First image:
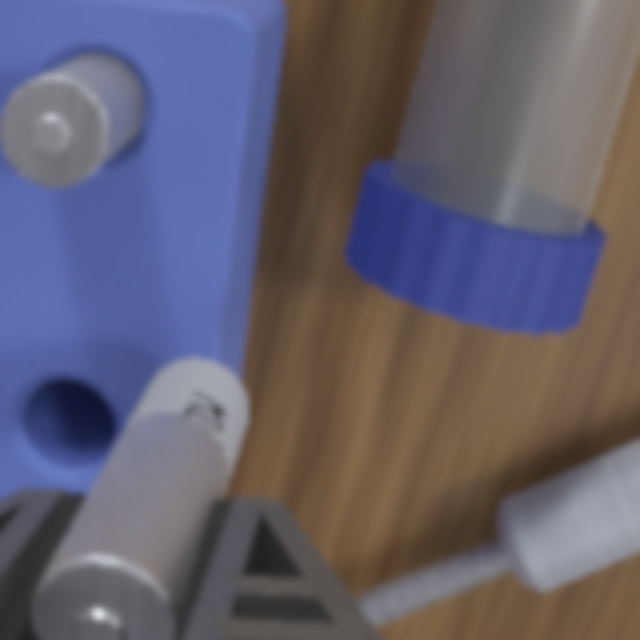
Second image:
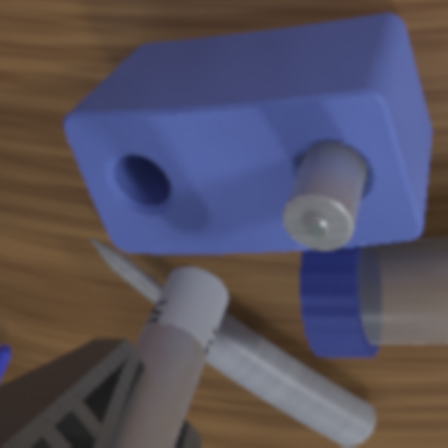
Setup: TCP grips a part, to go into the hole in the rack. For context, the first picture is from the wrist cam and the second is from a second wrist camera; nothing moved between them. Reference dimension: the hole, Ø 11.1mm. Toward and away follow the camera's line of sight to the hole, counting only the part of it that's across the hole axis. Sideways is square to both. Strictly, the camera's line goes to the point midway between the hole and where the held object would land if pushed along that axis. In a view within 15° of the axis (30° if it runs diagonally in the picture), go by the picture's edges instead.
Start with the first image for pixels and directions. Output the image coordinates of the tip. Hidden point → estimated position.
(197, 407)
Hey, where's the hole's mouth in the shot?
(66, 428)
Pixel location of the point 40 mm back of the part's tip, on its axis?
(114, 599)
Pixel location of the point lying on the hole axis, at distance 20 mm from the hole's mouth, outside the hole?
(17, 508)
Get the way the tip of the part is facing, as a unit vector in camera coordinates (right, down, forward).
[0.03, -0.34, 0.94]
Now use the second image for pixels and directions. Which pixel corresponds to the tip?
(198, 288)
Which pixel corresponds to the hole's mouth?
(139, 184)
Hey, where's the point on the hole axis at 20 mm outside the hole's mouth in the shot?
(93, 247)
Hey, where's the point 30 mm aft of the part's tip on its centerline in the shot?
(145, 411)
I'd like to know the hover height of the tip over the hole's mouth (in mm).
10.4 mm
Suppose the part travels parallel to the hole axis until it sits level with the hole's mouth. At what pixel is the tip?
(215, 254)
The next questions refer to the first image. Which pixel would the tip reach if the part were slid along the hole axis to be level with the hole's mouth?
(212, 370)
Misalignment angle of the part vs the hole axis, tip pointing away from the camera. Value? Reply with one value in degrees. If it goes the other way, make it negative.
2
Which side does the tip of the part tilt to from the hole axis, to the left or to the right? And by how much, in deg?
right, 1°
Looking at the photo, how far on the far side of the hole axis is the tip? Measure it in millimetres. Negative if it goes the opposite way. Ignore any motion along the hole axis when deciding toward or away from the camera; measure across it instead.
-14.4
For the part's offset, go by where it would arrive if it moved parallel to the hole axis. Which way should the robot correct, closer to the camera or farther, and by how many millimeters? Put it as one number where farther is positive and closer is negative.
+14.4 mm
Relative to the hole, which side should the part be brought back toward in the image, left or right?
Left
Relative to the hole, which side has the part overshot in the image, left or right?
Right
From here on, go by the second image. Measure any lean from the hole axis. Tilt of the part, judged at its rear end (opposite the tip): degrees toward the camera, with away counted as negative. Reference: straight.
2°
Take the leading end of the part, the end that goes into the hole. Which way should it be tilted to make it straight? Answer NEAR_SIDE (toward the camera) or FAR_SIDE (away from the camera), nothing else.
NEAR_SIDE
